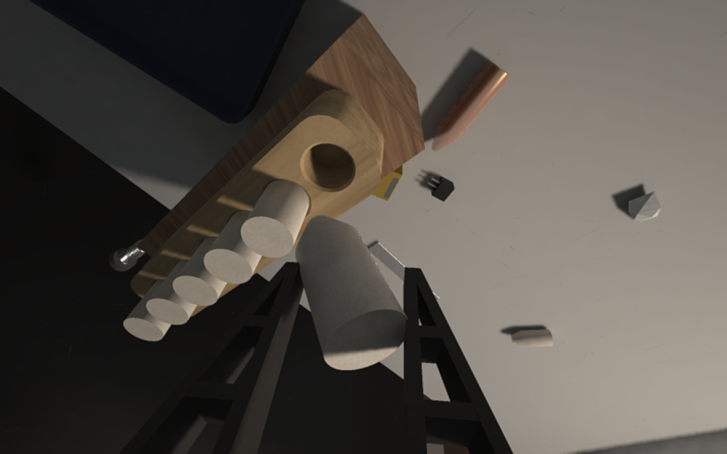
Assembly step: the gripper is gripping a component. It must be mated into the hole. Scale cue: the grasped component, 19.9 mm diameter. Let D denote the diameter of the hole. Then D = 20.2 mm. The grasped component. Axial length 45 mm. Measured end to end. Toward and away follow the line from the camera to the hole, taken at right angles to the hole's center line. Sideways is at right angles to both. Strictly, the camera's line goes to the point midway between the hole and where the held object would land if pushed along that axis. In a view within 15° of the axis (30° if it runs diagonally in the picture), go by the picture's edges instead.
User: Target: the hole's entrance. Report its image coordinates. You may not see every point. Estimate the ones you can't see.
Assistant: (327, 168)

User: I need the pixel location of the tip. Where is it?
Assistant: (319, 226)

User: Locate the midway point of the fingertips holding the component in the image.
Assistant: (352, 275)

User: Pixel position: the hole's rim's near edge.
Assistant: (335, 146)

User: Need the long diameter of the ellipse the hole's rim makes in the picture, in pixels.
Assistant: 51

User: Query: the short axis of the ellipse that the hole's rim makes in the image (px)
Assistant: 44

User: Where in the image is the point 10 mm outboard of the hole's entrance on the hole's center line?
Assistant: (323, 180)

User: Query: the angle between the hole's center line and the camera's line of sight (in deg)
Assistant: 29

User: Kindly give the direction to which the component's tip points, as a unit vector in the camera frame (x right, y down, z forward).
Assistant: [-0.34, -0.56, 0.75]

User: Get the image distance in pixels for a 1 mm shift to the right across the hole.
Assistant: 2.5

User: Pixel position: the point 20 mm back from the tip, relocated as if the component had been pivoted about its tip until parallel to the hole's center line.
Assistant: (305, 271)

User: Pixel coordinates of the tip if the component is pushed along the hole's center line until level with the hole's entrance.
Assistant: (336, 175)

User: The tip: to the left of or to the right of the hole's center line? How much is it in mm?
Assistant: 4.1 mm right

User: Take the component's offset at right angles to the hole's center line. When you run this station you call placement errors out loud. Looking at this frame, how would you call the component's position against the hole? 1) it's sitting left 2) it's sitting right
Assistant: 2

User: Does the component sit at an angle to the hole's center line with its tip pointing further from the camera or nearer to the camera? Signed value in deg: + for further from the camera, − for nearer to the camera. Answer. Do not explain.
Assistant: +10

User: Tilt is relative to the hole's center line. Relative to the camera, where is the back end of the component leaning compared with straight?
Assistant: Toward the camera

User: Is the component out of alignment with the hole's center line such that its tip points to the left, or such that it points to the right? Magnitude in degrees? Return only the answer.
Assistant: 23° left

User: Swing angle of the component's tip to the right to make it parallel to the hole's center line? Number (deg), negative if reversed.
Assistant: +23

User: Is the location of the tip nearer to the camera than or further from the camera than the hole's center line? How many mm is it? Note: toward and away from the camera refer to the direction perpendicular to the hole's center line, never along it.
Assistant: 1.8 mm further

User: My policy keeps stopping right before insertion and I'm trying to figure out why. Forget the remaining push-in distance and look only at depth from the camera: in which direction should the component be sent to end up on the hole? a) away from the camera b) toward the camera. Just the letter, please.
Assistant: b
